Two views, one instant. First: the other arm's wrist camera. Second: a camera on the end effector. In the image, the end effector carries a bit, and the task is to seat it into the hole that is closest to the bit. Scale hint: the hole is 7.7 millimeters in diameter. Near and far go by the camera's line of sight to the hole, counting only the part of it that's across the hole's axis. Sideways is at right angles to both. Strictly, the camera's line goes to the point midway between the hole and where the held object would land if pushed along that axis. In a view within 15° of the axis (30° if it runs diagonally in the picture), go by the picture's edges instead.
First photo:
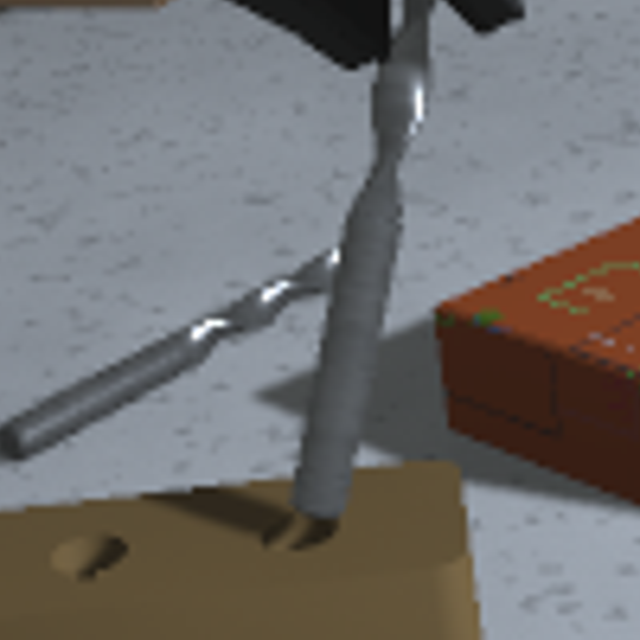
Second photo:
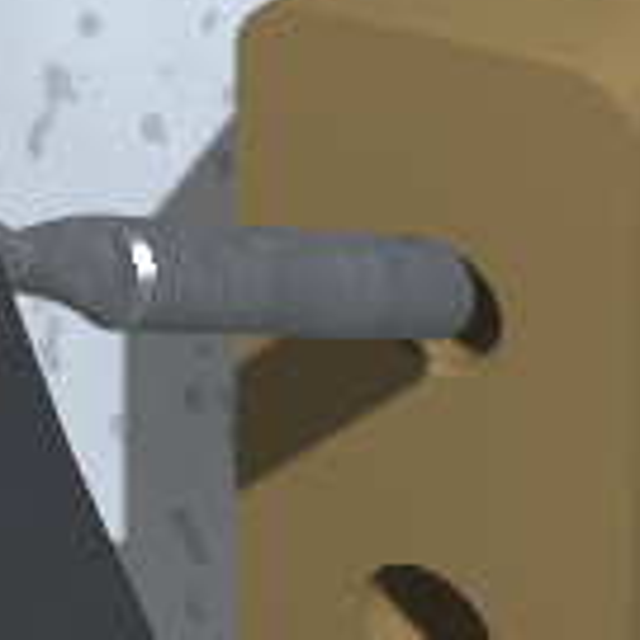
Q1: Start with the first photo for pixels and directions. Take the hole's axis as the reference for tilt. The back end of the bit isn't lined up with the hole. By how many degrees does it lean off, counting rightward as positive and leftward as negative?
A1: +20°
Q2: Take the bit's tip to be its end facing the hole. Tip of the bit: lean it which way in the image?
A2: Right
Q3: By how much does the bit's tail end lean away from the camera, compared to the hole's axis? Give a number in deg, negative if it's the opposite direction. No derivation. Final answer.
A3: 10
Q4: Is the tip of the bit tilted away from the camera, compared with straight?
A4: No
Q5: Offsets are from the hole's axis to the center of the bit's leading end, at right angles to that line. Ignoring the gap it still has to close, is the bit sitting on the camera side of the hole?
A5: Yes
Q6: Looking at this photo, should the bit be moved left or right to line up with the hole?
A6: It should be moved left.
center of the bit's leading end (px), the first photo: [316, 511]
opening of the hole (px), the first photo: [296, 530]
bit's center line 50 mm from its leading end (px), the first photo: [416, 15]
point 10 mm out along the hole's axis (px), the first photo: [281, 441]
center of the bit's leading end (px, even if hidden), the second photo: [432, 289]
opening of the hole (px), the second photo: [429, 305]
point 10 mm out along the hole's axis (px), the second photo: [359, 369]
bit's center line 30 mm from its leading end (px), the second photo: [105, 272]
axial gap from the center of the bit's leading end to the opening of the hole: 2.4 mm
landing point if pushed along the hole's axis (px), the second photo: [449, 274]
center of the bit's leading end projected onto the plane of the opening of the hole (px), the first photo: [319, 532]
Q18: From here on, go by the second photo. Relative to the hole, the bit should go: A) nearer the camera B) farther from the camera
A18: B
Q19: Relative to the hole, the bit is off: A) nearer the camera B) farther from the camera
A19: A
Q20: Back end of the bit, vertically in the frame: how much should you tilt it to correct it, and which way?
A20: 20°, down
